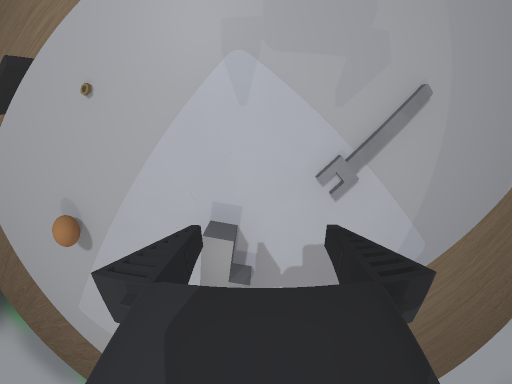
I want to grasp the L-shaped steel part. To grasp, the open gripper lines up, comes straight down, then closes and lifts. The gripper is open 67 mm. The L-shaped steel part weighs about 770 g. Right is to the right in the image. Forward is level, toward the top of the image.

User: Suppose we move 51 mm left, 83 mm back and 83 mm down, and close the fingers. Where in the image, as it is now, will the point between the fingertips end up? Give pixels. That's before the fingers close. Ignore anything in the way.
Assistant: (213, 265)

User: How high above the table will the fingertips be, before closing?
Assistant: 19 mm

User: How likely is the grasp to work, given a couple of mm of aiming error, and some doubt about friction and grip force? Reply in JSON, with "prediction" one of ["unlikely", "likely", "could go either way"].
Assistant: {"prediction": "likely"}

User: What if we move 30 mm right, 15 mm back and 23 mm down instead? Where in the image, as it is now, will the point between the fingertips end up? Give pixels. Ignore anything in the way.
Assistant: (308, 239)
